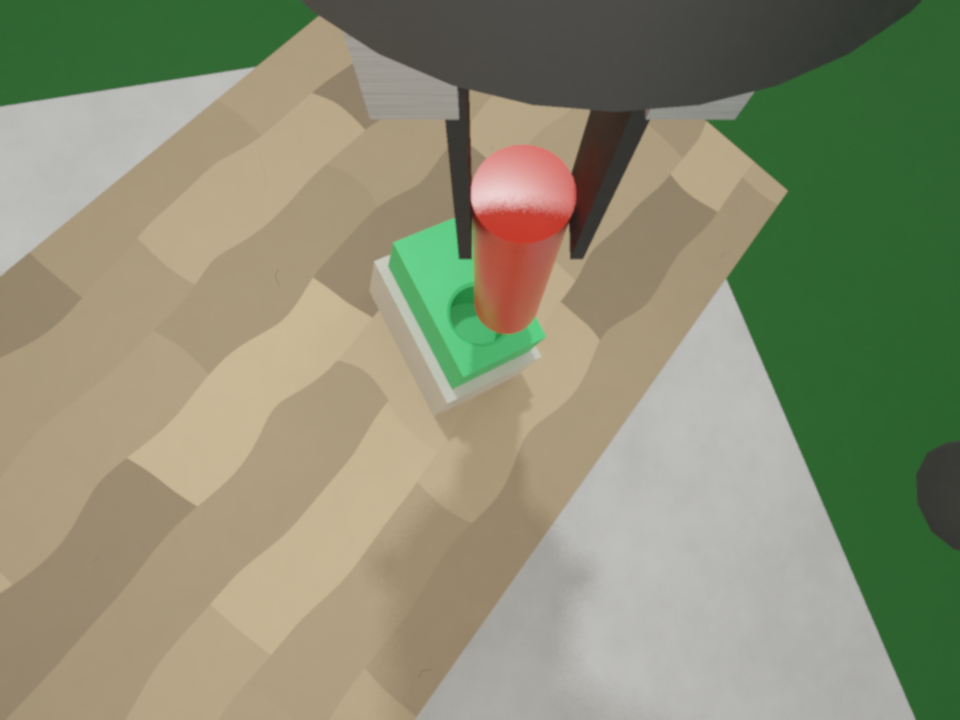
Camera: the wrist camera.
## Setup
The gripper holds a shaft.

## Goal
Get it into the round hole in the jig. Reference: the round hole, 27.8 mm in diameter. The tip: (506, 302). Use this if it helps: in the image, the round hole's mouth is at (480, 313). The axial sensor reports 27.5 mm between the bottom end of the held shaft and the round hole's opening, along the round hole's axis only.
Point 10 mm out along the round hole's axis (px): (485, 306)
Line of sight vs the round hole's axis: 22 degrees
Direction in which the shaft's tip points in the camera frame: [0.00, 0.17, 0.98]
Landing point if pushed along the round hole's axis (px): (491, 321)
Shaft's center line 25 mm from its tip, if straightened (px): (523, 282)

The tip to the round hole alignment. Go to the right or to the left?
Left

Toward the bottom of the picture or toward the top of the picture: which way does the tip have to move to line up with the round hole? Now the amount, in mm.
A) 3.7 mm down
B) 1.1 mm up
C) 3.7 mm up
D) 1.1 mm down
C

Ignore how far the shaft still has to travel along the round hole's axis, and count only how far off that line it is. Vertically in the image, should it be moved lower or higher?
Higher

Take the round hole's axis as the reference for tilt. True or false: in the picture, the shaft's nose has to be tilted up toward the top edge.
False
